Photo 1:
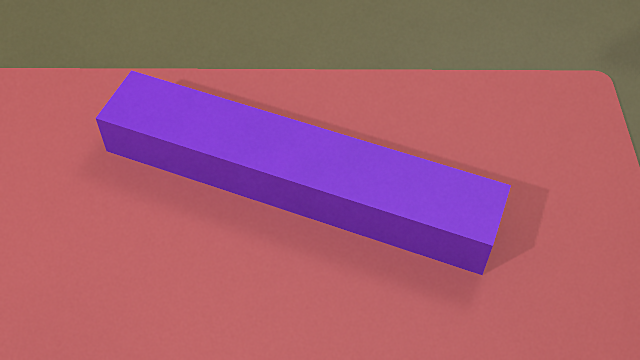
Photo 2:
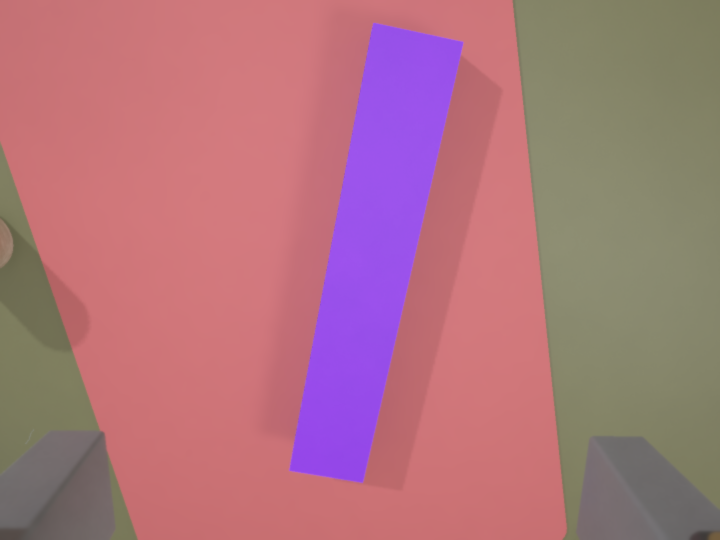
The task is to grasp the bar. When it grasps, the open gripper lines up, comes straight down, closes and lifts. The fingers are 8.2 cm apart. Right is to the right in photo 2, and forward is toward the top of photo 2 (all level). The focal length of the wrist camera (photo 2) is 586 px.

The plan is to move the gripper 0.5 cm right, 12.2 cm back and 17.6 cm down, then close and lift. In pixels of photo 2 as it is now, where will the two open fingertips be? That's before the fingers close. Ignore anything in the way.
(283, 473) and (441, 475)

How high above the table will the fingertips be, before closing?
0.8 cm

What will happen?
It slips out as the fingers close.

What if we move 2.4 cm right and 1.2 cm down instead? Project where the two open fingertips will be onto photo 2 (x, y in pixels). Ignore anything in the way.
(259, 442) and (680, 446)

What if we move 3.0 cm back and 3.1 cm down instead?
(176, 510) and (521, 513)

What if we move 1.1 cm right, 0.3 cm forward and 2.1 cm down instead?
(205, 406) and (601, 410)

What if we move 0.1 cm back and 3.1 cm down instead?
(166, 399) and (530, 403)
